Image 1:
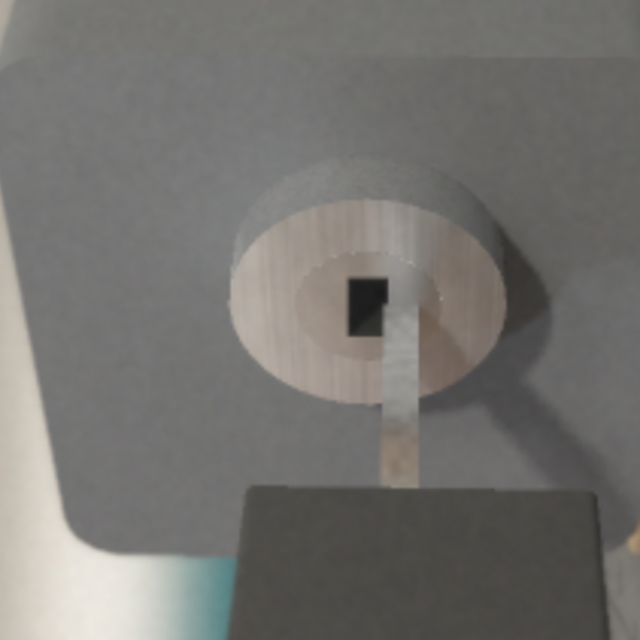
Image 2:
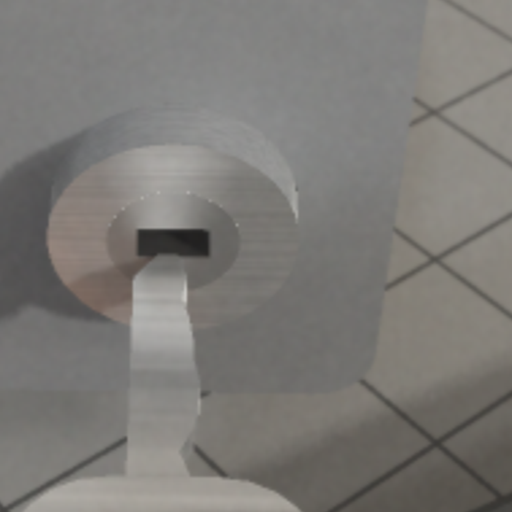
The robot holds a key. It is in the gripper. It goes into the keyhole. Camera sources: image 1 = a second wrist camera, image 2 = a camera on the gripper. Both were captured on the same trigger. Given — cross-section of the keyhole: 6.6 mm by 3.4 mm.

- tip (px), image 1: (401, 313)
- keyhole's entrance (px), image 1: (368, 307)
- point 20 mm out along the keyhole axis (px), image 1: (363, 490)
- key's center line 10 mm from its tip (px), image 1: (400, 399)
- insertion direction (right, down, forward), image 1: [-0.01, -0.68, 0.73]
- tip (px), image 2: (167, 265)
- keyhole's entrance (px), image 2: (173, 242)
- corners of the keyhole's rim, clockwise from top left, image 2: (136, 228), (210, 229), (209, 257), (136, 256)
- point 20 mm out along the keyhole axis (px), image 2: (171, 407)
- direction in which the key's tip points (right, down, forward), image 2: [0.01, -0.69, 0.72]
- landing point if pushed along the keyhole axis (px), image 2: (167, 264)
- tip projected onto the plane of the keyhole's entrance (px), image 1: (401, 311)
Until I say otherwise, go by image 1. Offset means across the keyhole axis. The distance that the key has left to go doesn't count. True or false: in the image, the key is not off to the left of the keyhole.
True
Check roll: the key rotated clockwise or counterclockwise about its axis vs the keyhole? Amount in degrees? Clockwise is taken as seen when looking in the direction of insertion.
0 degrees
